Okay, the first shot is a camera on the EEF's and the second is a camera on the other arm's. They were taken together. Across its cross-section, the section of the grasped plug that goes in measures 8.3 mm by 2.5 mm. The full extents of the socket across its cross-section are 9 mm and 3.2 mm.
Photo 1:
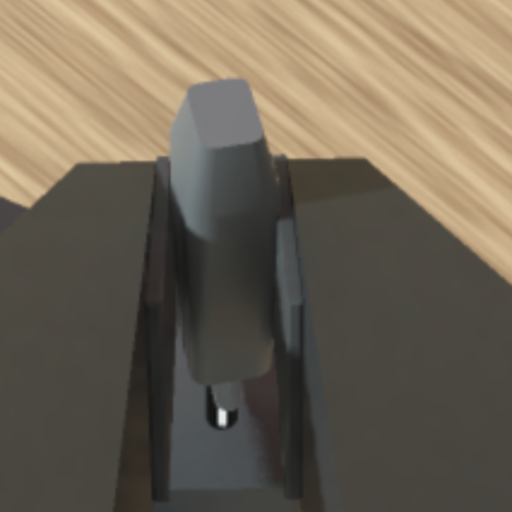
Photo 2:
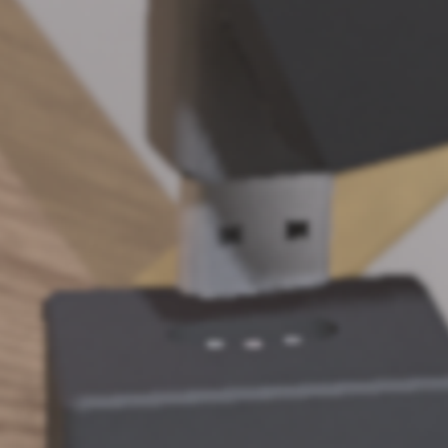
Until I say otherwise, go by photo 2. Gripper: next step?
Twist the grasped plug 12 degrees clockwise, as seen from its rear end. Then guide it straight in.
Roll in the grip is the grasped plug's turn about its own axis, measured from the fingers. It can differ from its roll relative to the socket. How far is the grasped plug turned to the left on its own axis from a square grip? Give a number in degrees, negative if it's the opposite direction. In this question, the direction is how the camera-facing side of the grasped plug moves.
-12
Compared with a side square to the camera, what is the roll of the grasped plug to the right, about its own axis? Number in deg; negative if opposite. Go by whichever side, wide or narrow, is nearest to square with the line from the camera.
21
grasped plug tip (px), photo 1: [221, 376]
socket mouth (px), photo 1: [221, 390]
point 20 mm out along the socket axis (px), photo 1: [219, 269]
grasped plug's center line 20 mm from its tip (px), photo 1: [222, 256]
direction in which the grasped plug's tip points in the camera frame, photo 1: [-0.01, 0.68, 0.74]
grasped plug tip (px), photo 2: [253, 285]
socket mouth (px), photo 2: [253, 331]
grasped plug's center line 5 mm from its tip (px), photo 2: [256, 193]
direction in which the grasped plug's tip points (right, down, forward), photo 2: [-0.03, 0.93, 0.36]
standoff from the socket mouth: 2.6 mm
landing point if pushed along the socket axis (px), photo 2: [252, 331]
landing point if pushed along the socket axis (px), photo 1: [221, 390]
